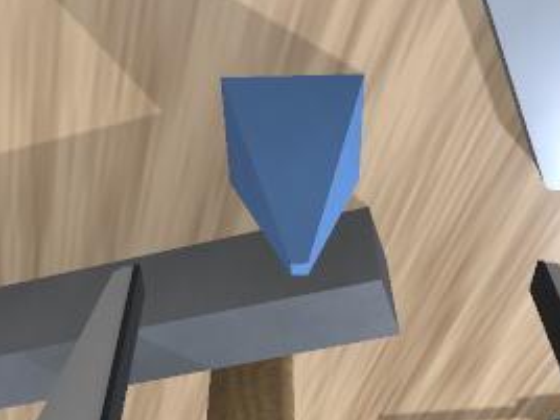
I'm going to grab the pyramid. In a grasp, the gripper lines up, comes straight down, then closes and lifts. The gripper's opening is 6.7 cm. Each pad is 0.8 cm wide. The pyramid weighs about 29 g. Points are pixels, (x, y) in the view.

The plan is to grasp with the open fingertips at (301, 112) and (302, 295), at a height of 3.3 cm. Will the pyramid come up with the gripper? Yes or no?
Yes
